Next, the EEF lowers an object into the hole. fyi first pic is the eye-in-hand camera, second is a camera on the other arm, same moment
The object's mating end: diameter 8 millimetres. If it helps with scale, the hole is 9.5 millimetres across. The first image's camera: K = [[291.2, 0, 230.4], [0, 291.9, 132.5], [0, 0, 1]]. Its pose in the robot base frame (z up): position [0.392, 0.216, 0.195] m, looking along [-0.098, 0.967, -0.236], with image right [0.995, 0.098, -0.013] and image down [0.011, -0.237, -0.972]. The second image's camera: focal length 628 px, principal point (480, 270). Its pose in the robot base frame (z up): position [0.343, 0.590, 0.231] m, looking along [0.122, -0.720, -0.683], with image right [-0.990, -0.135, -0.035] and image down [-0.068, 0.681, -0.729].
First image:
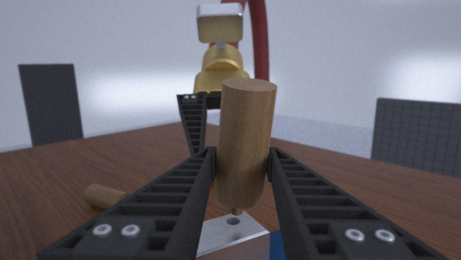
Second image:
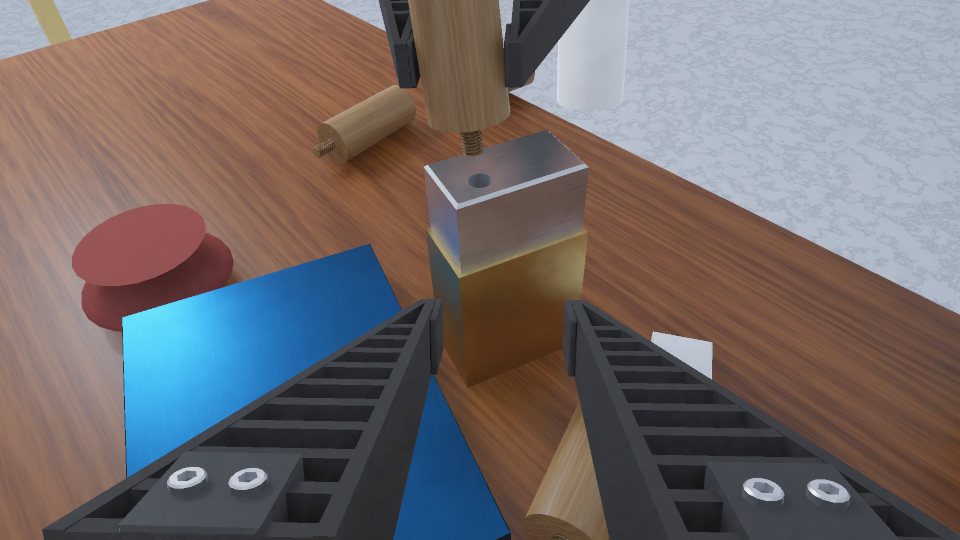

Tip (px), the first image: (236, 212)
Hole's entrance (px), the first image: (233, 221)
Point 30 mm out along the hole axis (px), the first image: (232, 179)
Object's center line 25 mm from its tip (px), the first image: (239, 179)
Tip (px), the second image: (473, 153)
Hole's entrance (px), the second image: (479, 180)
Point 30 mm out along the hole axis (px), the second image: (477, 110)
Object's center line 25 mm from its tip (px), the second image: (465, 88)
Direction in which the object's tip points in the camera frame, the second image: [0.12, 0.83, 0.55]
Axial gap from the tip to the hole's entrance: 9 mm
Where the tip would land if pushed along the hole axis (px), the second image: (474, 173)
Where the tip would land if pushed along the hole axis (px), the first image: (236, 225)
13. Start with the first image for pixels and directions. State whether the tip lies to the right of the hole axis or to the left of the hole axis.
Right
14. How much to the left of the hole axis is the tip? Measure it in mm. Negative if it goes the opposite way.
-2
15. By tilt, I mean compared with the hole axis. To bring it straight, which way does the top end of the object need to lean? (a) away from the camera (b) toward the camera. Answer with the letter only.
a
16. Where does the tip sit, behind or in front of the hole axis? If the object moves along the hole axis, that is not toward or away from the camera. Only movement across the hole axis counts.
In front
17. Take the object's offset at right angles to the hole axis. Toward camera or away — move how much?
5 mm away from the camera.
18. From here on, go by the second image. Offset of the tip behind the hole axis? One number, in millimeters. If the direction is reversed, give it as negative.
5
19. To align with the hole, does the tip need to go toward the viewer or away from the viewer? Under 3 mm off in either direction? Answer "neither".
Toward
